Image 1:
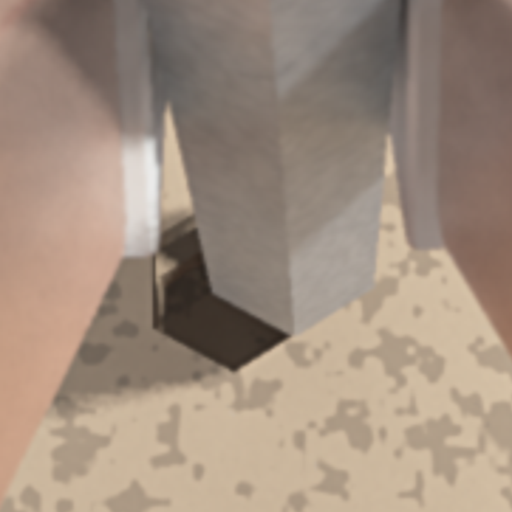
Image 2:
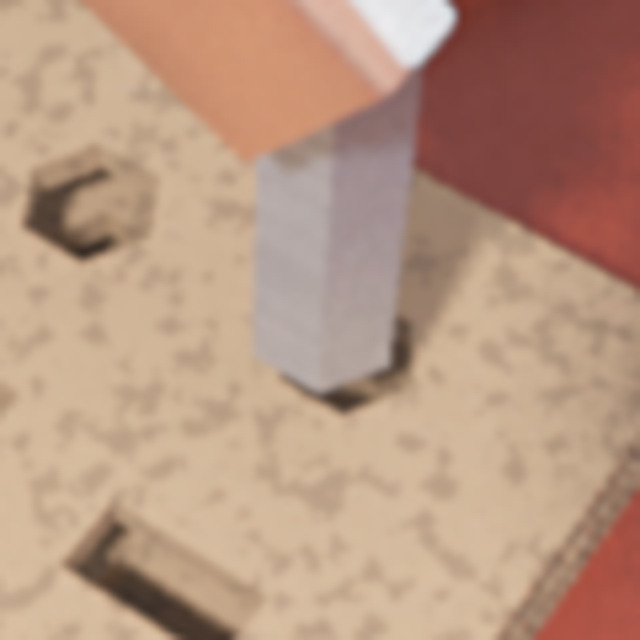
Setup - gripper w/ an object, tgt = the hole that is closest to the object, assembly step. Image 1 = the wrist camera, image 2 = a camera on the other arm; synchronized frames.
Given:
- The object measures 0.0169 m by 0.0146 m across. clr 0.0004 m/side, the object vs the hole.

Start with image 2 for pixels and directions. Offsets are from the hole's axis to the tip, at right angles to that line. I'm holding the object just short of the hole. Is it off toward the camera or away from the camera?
It's off toward the camera.
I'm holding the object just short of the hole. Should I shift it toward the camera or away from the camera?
I should shift it away from the camera.
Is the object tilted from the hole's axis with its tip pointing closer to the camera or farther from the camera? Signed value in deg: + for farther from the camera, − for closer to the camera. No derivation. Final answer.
-2
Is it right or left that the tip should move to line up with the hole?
Right
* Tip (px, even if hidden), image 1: (291, 247)
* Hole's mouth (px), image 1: (231, 280)
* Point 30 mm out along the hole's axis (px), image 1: (225, 182)
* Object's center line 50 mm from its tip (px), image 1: (278, 50)
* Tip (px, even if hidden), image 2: (323, 335)
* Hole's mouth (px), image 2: (347, 351)
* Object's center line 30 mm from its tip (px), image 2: (334, 151)
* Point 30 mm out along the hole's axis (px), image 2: (361, 189)
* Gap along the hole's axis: 10.4 mm
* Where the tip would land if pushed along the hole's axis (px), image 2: (320, 385)
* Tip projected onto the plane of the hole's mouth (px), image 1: (290, 278)
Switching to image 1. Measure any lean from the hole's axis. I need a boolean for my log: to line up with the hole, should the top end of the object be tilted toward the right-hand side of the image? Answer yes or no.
yes
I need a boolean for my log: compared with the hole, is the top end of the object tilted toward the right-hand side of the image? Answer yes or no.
no
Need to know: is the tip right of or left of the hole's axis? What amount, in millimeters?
Right, 5.7 mm
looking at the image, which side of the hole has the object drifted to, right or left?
right
